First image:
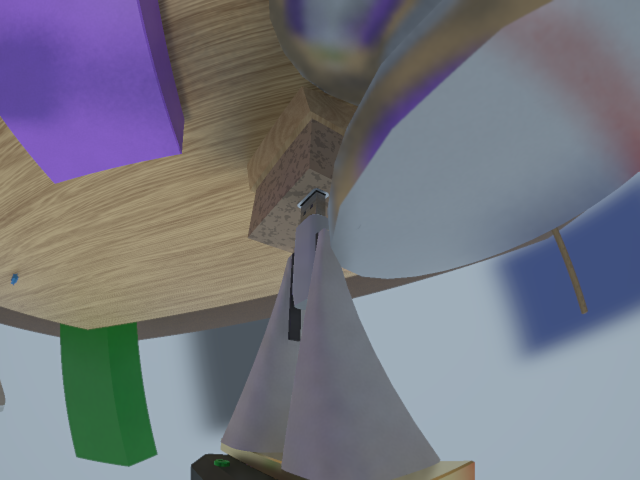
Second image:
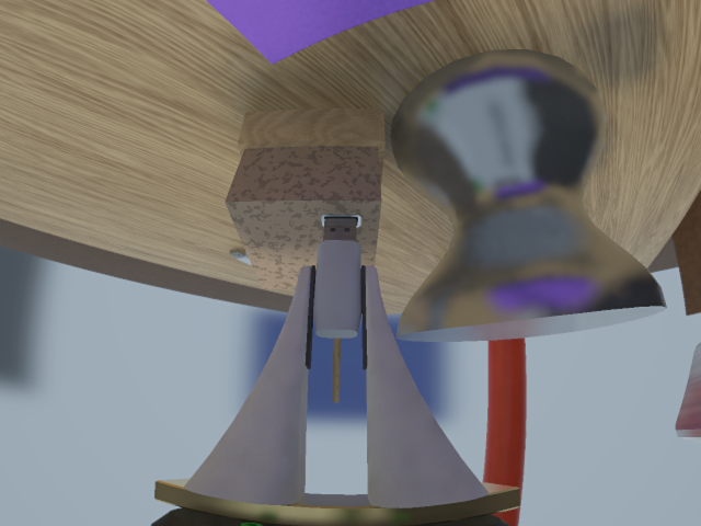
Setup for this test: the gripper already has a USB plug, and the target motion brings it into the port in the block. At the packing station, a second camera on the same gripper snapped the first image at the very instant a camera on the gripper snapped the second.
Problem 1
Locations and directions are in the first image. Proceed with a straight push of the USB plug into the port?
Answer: Yes. It's lined up and straight, so guide it straight in.
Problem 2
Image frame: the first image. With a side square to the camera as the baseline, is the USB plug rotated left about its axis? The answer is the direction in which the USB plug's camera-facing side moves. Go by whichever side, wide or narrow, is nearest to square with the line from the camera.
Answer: No
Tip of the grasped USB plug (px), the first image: [312, 201]
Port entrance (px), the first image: [312, 200]
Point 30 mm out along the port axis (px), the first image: [310, 264]
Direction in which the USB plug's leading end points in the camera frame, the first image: [0.01, -0.84, 0.54]
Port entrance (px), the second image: [341, 221]
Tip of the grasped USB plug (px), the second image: [340, 221]
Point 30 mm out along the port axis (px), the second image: [338, 290]
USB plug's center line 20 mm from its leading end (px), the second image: [338, 265]
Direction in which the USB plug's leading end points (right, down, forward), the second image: [0.01, -0.84, 0.55]
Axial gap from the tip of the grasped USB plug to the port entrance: 0.2 mm
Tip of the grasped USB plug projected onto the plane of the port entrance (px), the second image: [340, 221]
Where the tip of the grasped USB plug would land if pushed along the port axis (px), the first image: [313, 200]
